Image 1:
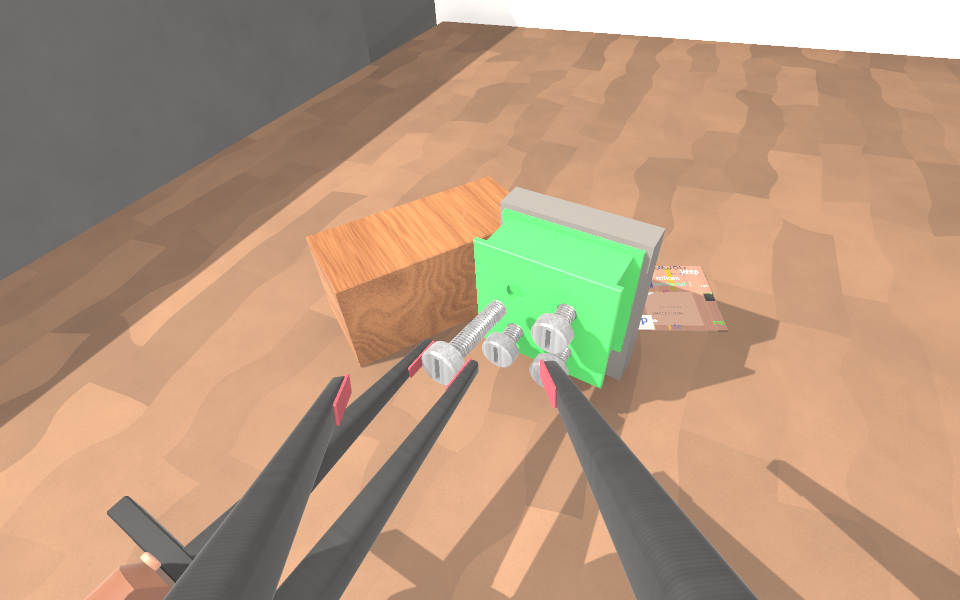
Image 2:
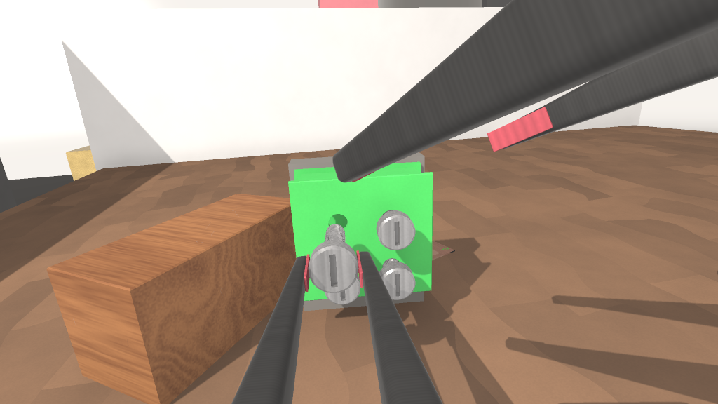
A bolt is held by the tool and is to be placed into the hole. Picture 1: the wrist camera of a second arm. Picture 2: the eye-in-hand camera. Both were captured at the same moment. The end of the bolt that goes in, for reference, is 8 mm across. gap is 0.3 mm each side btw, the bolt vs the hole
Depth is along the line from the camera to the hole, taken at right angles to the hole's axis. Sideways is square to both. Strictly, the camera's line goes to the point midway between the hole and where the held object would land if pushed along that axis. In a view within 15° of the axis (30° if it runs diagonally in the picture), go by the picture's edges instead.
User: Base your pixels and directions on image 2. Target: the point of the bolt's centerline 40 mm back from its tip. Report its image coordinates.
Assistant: (333, 270)
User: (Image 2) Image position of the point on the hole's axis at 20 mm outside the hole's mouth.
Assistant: (339, 241)
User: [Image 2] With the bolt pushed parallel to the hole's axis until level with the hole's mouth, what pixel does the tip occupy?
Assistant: (335, 223)
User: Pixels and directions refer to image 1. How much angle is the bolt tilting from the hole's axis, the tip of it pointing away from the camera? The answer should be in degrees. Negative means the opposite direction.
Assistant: 5
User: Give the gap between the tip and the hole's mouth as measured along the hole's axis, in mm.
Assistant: 11.4 mm
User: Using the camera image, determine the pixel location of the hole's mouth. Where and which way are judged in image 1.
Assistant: (515, 292)
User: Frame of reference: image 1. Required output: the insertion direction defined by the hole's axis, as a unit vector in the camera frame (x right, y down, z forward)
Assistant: [0.53, -0.60, 0.59]
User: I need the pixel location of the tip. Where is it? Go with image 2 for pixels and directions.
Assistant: (335, 232)
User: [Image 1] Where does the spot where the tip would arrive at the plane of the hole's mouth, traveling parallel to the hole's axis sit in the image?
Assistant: (512, 291)
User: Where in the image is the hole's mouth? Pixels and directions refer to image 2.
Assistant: (338, 223)
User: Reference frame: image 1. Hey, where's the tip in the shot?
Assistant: (498, 308)
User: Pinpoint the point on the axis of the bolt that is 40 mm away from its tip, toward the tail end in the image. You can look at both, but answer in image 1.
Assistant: (438, 368)
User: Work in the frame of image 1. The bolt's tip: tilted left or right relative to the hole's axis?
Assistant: Right
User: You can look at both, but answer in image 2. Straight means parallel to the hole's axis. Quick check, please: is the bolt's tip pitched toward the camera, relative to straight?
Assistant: No
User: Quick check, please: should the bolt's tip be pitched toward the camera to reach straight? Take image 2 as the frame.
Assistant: Yes
